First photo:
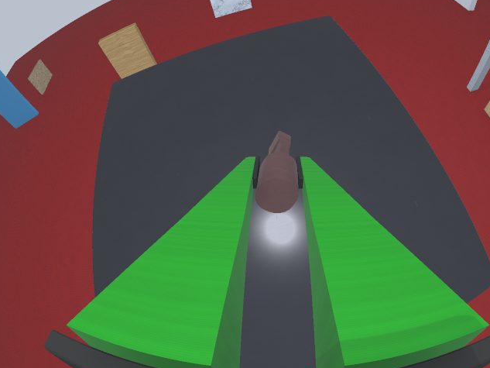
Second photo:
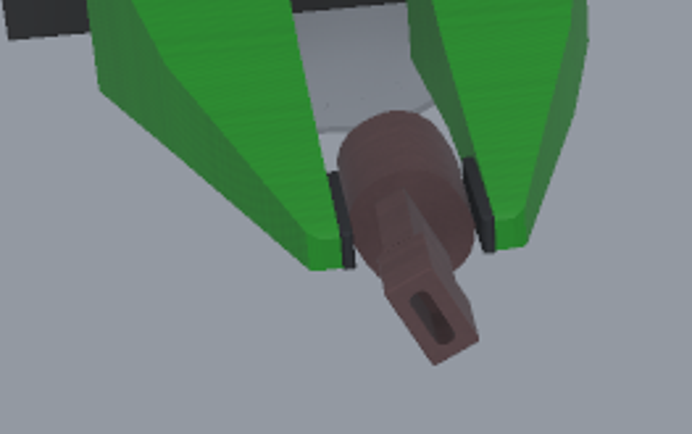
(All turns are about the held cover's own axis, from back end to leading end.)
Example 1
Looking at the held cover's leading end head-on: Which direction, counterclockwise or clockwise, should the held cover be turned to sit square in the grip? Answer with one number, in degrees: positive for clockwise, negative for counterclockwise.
+26
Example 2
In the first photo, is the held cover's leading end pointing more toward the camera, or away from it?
Away
